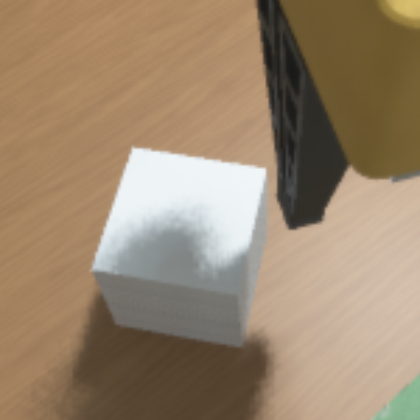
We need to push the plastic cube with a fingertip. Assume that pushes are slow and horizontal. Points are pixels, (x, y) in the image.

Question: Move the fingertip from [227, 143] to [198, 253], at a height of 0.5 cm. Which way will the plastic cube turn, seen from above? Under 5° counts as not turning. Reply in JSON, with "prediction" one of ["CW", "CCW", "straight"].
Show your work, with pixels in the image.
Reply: In the image, it goes mostly down.
The center of mass is at [188, 249]. Projected to the push's height, it's at [193, 272].
The push's line passes through the center of mass.
Pushing down, through the center of mass, slides it with almost no turn.
Answer: {"prediction": "straight"}
